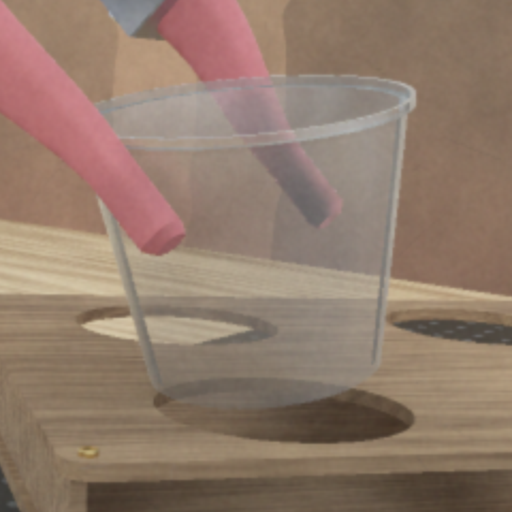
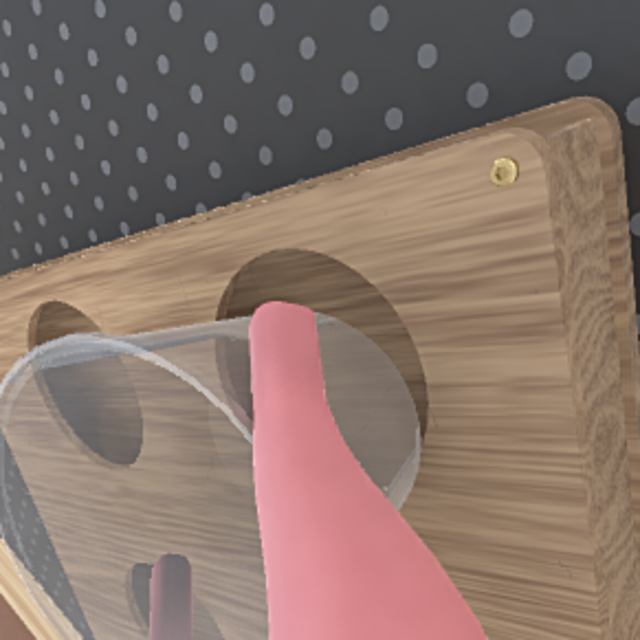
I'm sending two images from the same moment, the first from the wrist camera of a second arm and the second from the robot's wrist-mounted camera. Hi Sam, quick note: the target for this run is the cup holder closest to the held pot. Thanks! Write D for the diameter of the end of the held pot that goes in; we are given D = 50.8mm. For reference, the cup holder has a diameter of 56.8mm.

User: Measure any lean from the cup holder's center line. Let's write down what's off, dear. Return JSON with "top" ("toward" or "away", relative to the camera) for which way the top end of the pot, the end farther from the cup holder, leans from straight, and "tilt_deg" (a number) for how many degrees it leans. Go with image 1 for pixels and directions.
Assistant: {"top": "toward", "tilt_deg": 8}

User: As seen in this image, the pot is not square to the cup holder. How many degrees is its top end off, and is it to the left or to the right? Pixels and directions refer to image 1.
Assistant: 8 degrees, to the left

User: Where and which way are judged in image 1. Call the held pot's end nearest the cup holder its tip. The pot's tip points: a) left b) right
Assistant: b

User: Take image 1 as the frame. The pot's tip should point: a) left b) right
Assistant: a

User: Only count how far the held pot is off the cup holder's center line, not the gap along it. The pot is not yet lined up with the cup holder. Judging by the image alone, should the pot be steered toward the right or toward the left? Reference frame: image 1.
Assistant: Toward the right

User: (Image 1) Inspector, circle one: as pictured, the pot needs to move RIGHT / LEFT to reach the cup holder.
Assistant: Right

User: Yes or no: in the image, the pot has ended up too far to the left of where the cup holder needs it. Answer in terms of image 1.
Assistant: Yes

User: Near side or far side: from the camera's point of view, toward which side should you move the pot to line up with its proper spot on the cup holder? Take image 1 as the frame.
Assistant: Near side
